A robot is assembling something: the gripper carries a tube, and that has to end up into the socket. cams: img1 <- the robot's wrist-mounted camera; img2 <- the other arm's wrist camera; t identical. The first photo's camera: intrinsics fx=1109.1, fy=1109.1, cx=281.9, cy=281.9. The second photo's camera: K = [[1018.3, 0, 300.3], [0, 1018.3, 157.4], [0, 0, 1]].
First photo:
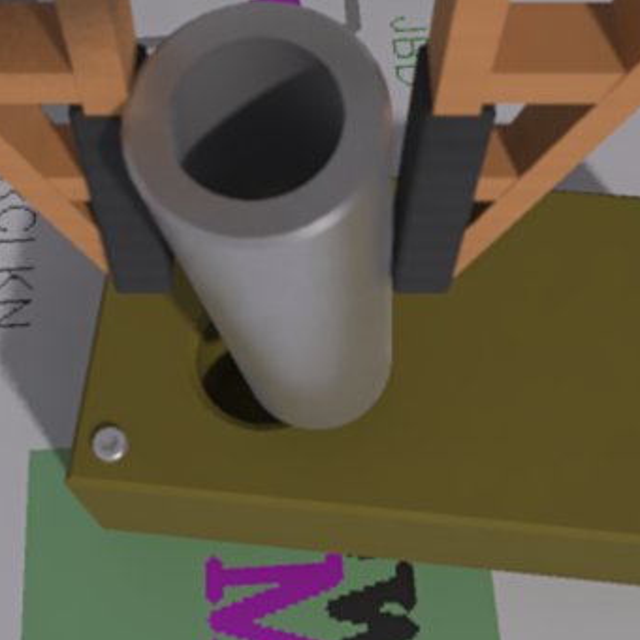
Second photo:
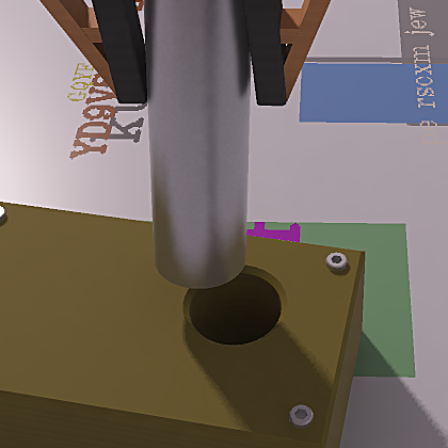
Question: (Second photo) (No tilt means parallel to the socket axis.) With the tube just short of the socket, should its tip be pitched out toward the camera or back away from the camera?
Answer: Back away from the camera
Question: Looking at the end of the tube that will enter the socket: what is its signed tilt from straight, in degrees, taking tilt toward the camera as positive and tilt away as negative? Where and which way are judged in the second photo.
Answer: 6.4°
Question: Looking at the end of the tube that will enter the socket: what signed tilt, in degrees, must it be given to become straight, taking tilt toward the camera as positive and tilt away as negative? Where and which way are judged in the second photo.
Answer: -6.4°
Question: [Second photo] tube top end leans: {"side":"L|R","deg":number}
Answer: {"side":"R","deg":4.6}
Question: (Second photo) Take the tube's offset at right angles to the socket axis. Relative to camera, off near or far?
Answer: Far
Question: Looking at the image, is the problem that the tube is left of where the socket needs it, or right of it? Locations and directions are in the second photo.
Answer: It's left of it.
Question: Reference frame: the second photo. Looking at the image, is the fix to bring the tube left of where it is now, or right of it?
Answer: The fix is to bring it right.
